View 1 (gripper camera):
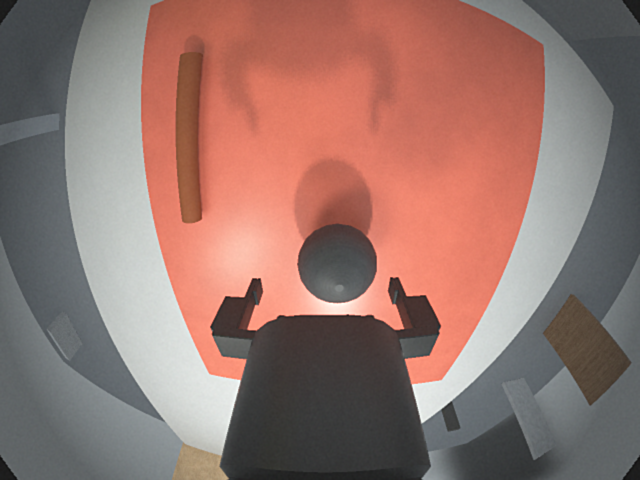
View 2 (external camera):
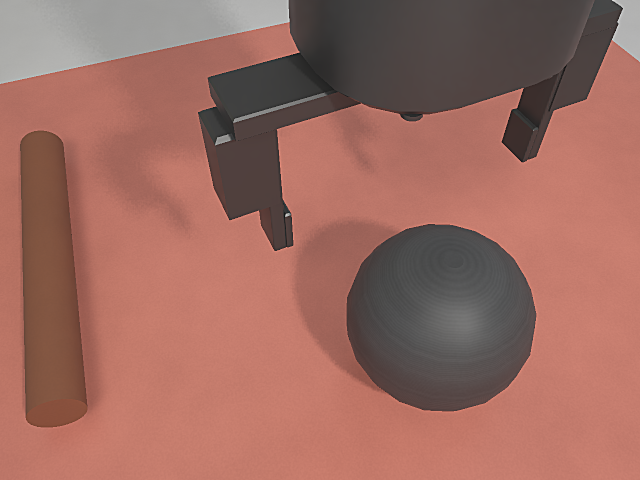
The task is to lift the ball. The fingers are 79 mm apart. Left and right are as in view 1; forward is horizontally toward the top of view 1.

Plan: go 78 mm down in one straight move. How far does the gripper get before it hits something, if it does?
About 45 mm
